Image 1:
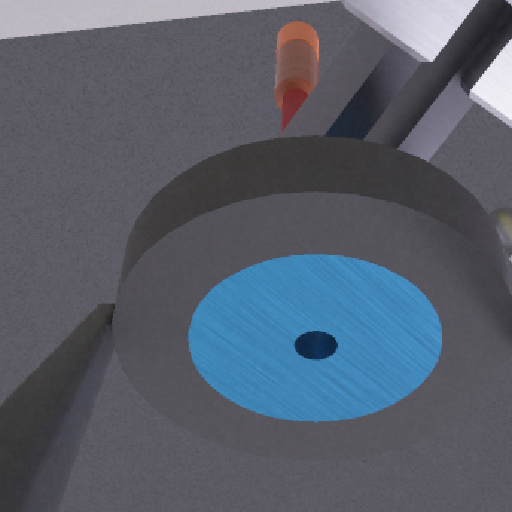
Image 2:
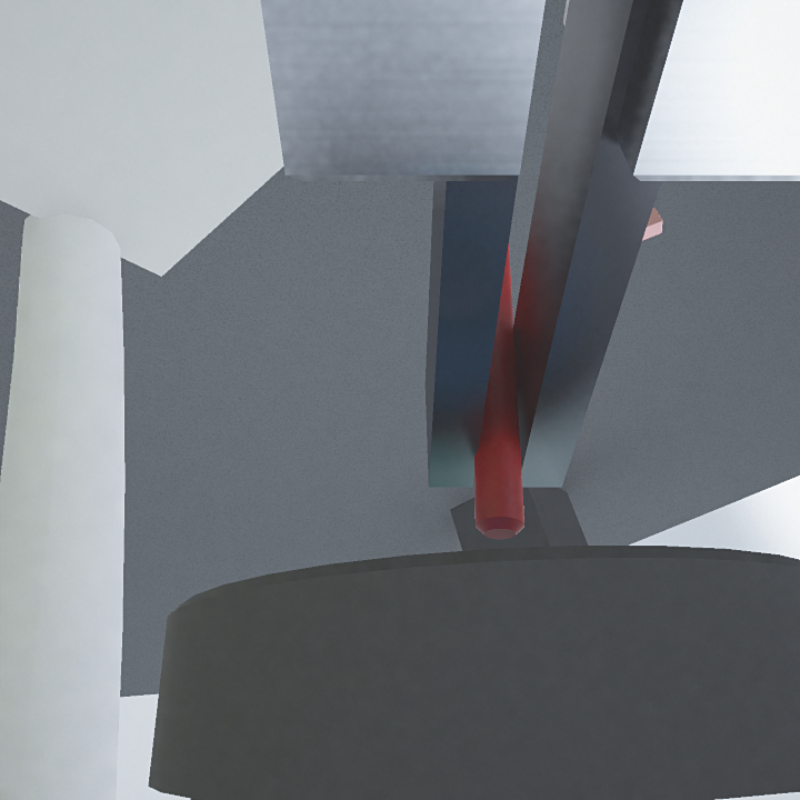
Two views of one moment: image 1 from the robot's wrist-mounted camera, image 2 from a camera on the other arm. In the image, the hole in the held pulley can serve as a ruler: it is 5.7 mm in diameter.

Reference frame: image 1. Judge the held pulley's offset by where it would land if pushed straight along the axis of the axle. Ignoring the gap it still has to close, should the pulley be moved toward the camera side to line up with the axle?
No

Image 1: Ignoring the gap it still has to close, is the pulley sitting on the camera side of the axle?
Yes

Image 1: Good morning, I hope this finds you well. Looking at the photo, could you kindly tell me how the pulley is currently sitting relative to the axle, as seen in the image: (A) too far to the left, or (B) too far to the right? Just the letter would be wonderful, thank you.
B

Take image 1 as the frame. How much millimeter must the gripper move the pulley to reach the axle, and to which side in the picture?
3.8 mm to the left

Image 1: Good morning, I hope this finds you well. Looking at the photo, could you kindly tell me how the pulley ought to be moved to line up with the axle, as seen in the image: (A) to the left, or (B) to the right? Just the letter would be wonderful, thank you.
A

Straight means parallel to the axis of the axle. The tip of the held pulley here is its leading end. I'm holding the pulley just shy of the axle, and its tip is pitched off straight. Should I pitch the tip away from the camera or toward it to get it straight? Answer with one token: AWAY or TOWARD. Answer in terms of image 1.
AWAY
